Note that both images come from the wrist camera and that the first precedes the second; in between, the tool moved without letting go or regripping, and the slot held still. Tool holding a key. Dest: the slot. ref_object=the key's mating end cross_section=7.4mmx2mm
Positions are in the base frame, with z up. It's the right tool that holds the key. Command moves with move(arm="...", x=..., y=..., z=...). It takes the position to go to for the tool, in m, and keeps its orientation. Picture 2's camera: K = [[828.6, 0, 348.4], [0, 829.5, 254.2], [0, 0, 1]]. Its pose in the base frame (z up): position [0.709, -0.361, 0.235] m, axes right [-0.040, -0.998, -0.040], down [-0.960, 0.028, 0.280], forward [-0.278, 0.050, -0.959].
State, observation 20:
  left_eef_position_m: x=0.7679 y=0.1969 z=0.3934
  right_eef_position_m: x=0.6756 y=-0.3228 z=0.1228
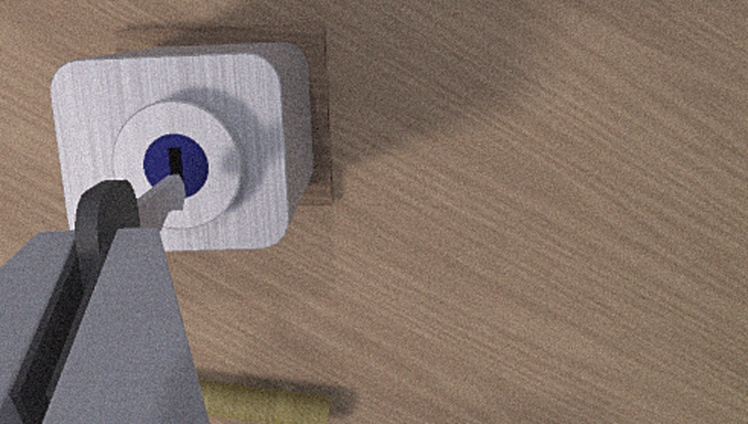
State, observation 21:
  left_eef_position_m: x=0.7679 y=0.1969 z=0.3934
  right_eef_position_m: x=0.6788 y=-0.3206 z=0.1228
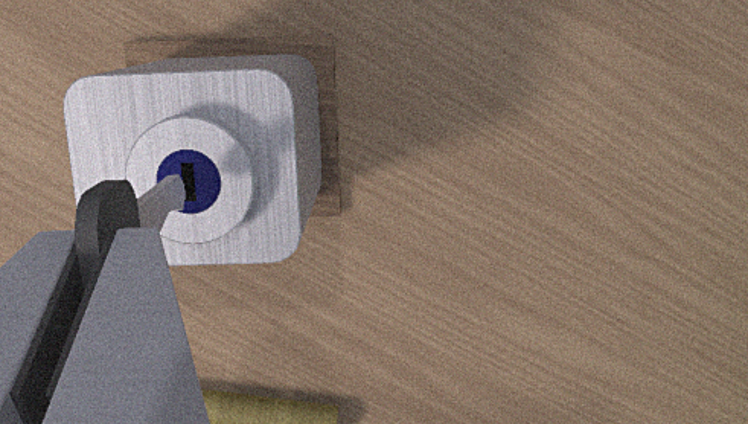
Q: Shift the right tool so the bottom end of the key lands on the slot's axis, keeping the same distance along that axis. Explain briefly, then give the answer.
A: Now at x=0.6788 y=-0.3206 z=0.1228
Move by x=0.0001 y=0.0001 z=0.0000
x: 0.6788 + 0.0001 = 0.6789
y: -0.3206 + 0.0001 = -0.3205
z: 0.1228 + 0.0000 = 0.1228
=> move(arm="right", x=0.6789, y=-0.3205, z=0.1228)
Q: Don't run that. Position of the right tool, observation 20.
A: x=0.6756 y=-0.3228 z=0.1228
